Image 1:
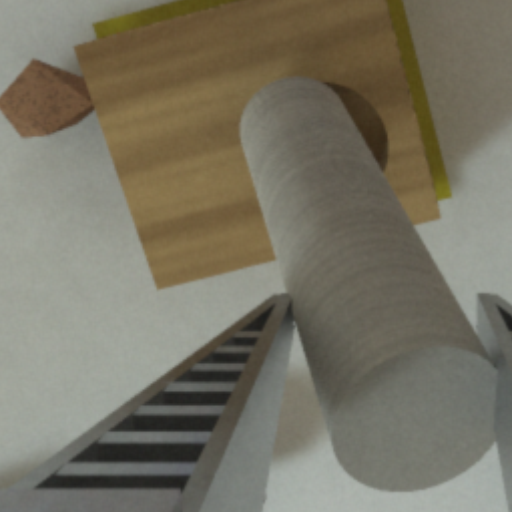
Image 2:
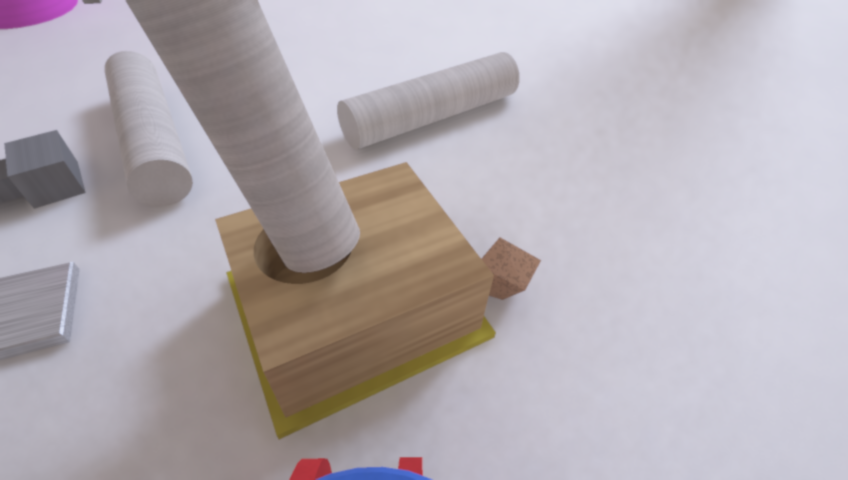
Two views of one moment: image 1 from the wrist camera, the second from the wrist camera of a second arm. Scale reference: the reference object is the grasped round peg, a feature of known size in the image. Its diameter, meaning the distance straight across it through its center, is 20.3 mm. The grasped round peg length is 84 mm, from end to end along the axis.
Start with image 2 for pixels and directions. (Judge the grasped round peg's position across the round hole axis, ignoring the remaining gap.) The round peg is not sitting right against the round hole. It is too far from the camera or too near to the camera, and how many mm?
Too near to the camera, by 5.3 mm.
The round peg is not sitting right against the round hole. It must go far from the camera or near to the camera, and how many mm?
Far from the camera, by 5.3 mm.
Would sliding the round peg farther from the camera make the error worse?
No
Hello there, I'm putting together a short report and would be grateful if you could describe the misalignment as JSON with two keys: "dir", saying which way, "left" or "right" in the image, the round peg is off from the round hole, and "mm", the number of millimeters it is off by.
{"dir": "right", "mm": 4.4}
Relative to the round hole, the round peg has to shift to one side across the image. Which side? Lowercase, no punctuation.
left
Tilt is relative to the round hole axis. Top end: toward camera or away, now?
away
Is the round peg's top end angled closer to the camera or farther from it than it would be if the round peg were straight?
It's angled farther from the camera.
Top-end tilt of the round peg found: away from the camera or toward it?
The top end is tilted 14° away from the camera.
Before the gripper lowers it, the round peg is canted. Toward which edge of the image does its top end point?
Left
